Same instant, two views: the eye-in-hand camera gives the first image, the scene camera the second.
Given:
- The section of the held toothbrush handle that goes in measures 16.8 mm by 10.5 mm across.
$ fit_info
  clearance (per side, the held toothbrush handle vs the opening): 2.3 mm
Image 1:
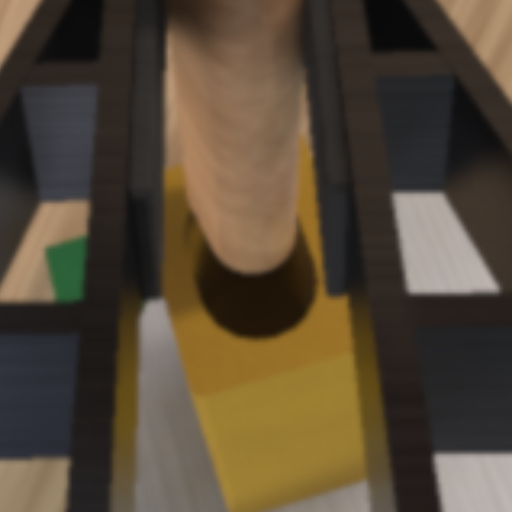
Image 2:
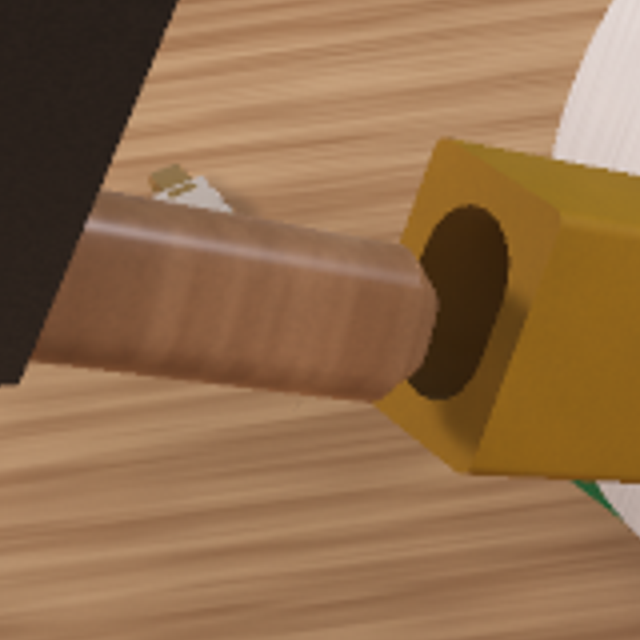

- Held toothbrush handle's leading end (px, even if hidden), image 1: (240, 222)
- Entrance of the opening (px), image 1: (249, 257)
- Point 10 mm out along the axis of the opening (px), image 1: (244, 226)
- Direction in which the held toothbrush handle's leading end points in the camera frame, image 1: [0.08, 0.57, 0.82]
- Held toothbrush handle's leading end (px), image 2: (414, 328)
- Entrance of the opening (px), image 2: (452, 302)
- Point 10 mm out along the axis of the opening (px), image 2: (374, 292)
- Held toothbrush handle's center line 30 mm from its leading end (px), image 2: (151, 287)
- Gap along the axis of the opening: 3.5 mm
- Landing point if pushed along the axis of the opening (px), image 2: (441, 331)
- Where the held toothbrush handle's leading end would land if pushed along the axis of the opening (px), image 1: (242, 232)
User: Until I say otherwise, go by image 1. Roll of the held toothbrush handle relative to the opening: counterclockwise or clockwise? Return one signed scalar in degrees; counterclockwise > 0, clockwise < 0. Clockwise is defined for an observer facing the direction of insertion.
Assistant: 9.7
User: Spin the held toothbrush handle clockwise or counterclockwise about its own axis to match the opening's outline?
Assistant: Clockwise
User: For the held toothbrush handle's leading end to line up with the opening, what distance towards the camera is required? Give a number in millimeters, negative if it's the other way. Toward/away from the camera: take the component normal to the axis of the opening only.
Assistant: 3.4
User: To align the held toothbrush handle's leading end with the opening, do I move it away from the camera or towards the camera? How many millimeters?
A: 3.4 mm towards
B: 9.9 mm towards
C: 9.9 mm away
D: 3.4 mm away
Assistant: A
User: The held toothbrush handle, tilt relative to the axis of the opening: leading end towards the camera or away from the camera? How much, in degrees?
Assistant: Away, 0.7°
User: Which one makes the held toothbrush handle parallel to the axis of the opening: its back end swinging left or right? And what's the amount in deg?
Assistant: Left, 2.8°
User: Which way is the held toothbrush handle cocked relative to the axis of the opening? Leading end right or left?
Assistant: Left
